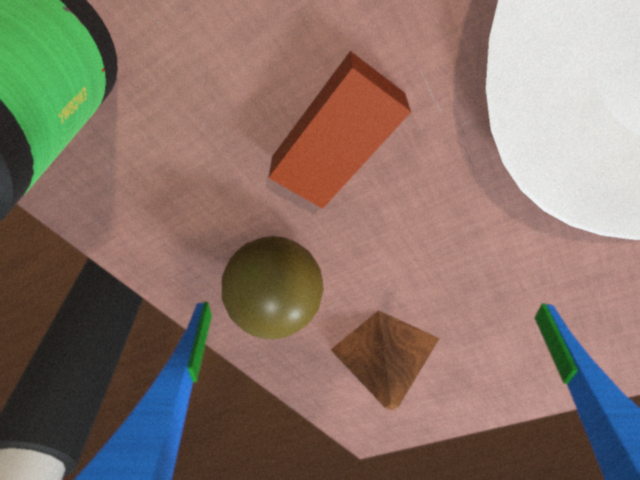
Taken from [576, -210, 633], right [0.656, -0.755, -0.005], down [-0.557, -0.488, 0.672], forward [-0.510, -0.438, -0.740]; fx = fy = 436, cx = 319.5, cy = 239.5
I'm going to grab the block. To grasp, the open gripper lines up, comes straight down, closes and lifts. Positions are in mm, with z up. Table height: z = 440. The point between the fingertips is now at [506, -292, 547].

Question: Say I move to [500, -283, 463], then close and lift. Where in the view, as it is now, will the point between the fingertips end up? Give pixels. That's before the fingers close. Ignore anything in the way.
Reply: [333, 160]

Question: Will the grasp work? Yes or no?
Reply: No

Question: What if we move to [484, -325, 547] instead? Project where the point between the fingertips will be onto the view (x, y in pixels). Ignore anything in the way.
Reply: [393, 375]

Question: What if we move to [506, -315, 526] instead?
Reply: [412, 288]

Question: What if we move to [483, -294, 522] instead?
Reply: [327, 288]

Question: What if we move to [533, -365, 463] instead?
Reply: [501, 210]

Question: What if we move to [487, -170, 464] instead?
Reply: [68, 1]

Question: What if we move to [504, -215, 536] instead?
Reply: [150, 151]

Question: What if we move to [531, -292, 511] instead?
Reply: [416, 191]
